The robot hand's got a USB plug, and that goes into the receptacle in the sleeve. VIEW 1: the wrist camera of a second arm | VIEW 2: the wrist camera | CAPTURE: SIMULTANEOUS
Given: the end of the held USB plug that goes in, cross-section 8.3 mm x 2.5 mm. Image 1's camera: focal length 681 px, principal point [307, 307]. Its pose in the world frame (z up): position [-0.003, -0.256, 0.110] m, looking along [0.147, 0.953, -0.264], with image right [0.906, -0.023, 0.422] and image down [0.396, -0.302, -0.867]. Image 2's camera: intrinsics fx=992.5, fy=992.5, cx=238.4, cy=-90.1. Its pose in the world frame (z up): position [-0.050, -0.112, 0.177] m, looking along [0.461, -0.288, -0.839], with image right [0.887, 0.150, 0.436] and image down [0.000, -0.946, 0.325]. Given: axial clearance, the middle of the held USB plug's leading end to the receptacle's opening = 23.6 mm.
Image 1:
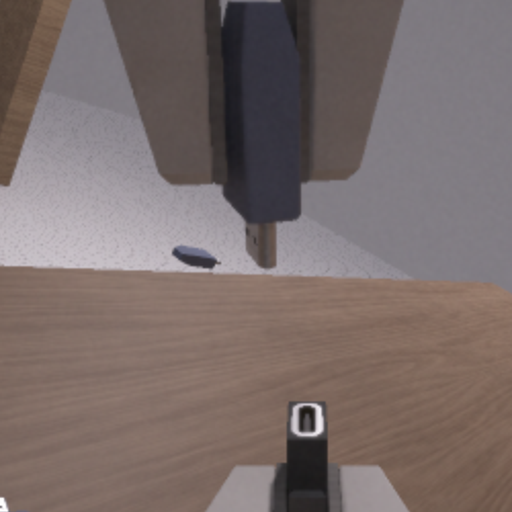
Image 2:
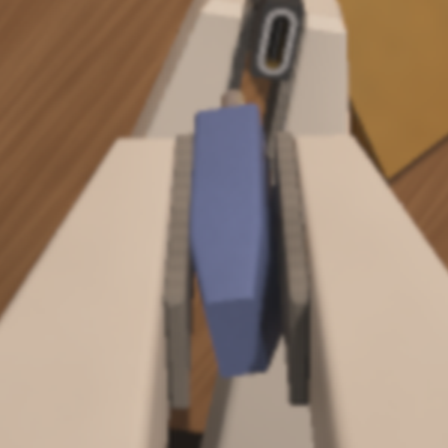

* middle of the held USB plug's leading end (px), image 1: [261, 258]
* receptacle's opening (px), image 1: [307, 419]
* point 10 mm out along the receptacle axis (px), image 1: [307, 354]
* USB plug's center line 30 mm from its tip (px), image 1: [254, 14]
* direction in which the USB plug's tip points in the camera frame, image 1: [0.00, 0.91, 0.42]
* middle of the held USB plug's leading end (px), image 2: [236, 118]
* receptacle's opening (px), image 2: [277, 42]
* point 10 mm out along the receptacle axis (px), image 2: [281, 76]
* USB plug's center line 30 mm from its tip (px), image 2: [236, 325]
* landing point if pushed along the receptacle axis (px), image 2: [234, 30]
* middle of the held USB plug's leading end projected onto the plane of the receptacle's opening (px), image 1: [264, 416]
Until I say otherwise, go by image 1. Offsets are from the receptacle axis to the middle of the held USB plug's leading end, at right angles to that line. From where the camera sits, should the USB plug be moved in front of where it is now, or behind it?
in front
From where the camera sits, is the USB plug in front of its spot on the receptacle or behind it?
behind
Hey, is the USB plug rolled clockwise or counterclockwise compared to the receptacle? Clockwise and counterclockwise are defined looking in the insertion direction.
counterclockwise
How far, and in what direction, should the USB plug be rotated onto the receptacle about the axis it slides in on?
19.8 degrees clockwise
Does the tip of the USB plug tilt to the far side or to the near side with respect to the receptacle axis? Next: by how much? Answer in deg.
far side, 5.9 degrees
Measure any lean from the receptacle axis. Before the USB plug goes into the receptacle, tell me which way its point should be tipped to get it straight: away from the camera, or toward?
Toward
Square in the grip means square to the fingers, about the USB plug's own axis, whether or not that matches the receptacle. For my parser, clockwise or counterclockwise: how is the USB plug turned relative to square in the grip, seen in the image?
counterclockwise
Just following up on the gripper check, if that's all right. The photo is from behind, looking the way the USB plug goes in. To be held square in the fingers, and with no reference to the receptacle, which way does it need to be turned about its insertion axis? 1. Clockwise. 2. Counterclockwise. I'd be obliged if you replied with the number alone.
1
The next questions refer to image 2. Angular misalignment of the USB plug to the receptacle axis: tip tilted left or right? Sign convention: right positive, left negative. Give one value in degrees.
+1.3
